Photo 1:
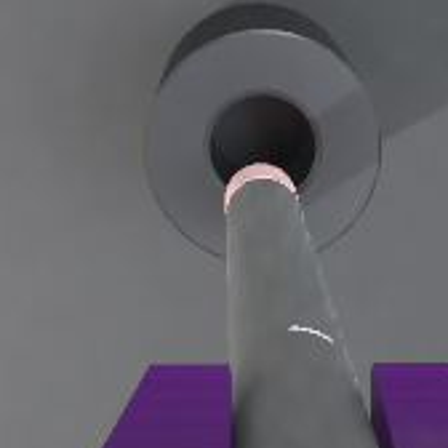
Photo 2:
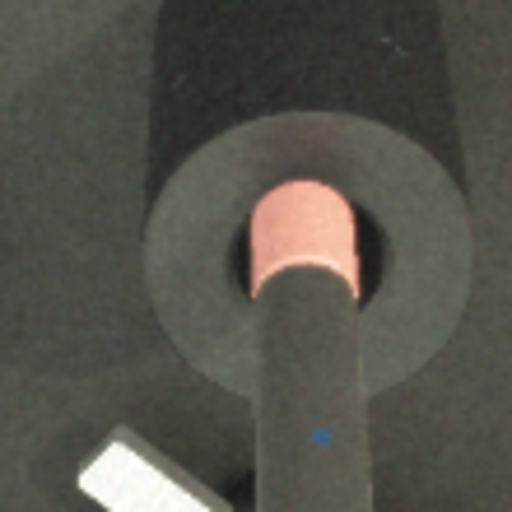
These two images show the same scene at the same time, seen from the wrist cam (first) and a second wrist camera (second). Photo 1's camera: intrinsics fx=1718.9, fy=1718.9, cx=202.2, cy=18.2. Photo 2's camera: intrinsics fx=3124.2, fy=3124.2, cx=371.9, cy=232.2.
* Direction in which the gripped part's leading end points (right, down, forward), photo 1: [0.01, -0.03, 1.00]
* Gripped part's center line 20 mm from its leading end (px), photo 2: (307, 347)
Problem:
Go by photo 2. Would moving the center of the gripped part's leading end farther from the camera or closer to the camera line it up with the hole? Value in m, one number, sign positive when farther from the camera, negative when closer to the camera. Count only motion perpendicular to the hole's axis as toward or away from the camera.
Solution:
+0.0054
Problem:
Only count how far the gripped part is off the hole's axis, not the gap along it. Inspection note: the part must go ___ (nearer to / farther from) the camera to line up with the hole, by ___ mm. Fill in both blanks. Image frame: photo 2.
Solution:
Farther from, 5.4 mm
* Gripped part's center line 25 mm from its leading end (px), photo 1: (266, 231)
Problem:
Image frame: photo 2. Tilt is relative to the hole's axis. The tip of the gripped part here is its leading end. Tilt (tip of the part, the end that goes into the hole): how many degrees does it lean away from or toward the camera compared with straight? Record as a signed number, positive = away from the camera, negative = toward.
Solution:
-3°
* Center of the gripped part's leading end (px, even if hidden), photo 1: (260, 197)
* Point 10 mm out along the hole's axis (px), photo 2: (312, 323)
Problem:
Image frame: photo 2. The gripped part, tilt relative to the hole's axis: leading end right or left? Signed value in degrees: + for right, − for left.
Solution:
0
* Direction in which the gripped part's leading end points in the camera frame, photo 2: [-0.04, -0.49, 0.87]
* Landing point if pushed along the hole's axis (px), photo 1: (260, 194)
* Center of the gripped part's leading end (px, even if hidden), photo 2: (302, 219)
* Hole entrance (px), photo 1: (262, 148)
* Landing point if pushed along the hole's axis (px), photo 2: (301, 208)
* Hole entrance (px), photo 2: (310, 266)
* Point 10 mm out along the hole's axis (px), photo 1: (264, 162)
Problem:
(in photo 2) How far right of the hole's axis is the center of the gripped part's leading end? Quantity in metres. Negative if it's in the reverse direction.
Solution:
-0.0005
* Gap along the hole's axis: 0.0021 m
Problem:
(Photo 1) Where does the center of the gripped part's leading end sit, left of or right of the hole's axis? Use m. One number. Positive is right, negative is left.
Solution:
-0.0003
